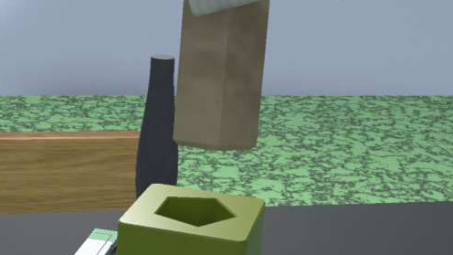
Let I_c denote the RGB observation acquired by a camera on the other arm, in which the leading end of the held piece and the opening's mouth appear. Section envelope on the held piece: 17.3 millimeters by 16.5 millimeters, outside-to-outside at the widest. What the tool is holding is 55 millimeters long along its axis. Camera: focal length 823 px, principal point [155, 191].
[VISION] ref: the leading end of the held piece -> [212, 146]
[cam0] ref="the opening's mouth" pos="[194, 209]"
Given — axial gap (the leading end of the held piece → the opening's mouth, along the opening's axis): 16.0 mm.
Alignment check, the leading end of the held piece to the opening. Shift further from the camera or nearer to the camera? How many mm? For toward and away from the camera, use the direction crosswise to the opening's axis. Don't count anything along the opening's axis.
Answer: Further, 4.0 mm
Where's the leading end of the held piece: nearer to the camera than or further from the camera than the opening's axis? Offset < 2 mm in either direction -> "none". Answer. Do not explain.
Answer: Nearer
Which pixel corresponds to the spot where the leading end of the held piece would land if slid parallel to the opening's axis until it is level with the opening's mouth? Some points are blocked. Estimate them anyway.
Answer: [207, 217]
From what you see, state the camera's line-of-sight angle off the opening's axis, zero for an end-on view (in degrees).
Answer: 68 deg
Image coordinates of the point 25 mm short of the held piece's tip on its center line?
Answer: [223, 24]
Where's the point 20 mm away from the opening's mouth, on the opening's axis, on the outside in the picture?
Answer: [201, 122]
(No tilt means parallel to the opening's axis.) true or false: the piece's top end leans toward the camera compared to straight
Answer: false
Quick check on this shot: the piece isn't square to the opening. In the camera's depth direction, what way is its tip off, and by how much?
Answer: Toward the camera, 11°
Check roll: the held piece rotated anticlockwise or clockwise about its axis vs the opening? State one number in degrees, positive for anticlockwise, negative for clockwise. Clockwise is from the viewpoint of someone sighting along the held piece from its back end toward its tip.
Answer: 0
